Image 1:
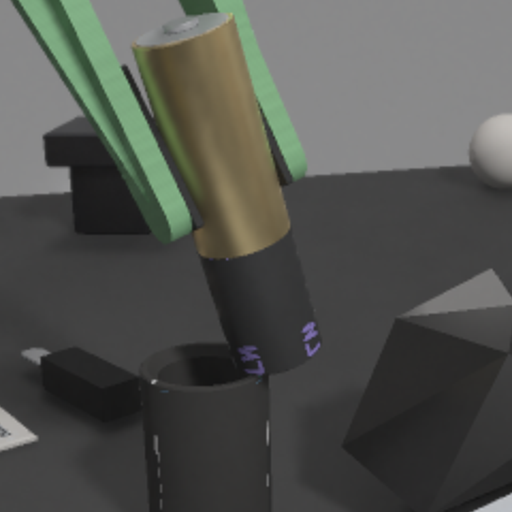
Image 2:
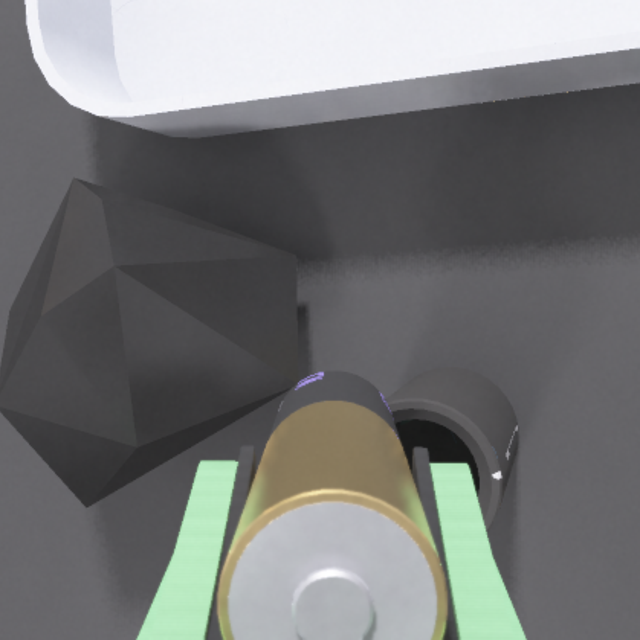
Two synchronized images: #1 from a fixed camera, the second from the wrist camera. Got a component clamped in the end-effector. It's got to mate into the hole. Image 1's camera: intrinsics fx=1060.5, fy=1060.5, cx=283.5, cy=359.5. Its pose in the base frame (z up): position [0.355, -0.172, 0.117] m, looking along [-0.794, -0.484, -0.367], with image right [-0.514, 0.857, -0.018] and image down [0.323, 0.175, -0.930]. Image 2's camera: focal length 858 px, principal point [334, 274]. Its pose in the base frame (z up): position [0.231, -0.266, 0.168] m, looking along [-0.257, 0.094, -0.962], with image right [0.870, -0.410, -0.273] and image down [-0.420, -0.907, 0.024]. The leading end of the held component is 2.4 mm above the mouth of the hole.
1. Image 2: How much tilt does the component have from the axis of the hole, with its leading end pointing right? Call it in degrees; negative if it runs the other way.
-16

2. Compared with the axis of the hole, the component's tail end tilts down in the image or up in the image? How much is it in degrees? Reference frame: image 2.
down, 1 deg

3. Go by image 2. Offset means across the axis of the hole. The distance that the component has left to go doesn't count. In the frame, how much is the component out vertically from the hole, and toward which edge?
8.0 mm, toward the top edge

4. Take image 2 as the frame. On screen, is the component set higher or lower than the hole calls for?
higher
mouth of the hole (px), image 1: [204, 364]
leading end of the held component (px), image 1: [277, 351]
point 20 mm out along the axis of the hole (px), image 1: [199, 268]
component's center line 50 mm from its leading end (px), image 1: [206, 112]
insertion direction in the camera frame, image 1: [0.02, 0.93, 0.37]
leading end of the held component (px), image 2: [334, 429]
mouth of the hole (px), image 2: [416, 482]
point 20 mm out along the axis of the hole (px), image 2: [388, 521]
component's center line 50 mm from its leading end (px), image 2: [333, 540]
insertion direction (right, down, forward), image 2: [0.27, -0.02, 0.96]
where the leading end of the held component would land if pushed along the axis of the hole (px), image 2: [338, 426]
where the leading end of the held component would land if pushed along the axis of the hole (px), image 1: [277, 362]
